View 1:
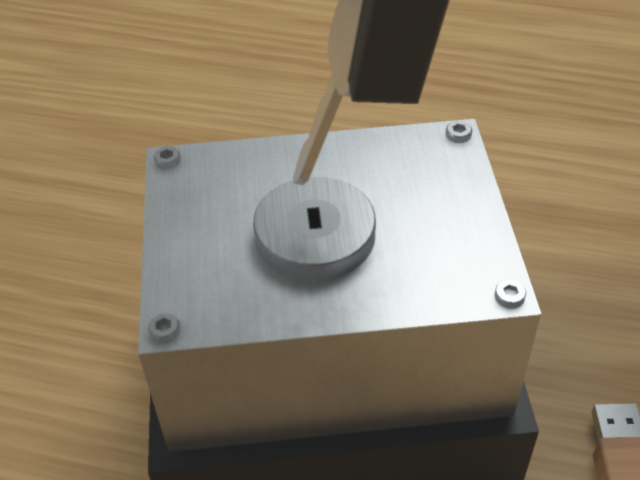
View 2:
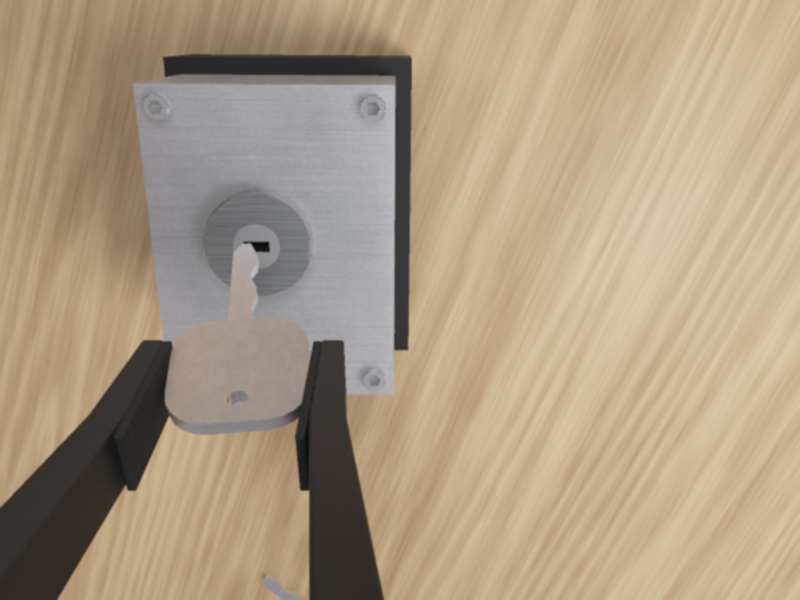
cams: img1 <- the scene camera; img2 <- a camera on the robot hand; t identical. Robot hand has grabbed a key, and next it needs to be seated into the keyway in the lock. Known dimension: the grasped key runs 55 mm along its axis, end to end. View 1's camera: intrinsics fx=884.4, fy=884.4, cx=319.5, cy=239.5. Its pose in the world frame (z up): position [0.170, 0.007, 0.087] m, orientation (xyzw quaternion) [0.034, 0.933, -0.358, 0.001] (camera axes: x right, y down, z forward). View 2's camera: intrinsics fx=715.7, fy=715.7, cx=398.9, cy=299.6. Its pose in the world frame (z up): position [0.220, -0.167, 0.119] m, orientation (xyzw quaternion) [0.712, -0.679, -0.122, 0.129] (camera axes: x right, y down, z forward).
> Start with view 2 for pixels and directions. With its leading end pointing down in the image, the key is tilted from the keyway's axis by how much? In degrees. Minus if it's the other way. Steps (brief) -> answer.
Leading end at [247, 247]
50 mm back along its center line: [238, 406]
If it were straight, that would be at [191, 326]
The difference has a component of 90.0 px down in the image
At about 4.91 px/mm, that's 90.0 / 4.91 = 18.3 mm
Its rear end leans asin(18.3 / 50) = 21° that way, so its leading end points up in the image
So: -21
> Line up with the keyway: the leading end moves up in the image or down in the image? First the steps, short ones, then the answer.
Leading end at [247, 247], keyway at [256, 246]
Gap along the axis ≈ 11.9 mm
Pushed straight in, it lands at [256, 234]
Its miss has a component of 12.3 px up in the image
Scale that way ≈ 3.73 px/mm
Offset = 12.3 / 3.73 = 3.3 mm
So: down
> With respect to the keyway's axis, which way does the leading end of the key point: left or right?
left
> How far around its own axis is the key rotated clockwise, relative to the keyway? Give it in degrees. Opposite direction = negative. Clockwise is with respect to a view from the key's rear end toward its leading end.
0
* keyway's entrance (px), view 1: [314, 218]
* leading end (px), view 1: [297, 181]
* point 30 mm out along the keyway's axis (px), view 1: [309, 117]
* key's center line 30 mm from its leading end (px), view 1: [344, 64]
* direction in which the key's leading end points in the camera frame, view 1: [-0.33, 0.74, 0.58]
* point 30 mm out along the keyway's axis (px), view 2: [231, 284]
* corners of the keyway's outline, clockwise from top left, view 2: [243, 241], [269, 241], [270, 252], [243, 252]
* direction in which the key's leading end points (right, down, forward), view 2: [-0.12, -0.67, 0.74]
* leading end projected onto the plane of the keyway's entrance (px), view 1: [300, 219]
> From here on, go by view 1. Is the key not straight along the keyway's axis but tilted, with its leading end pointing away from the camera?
no
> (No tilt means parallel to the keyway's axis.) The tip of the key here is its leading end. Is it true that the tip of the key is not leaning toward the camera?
No
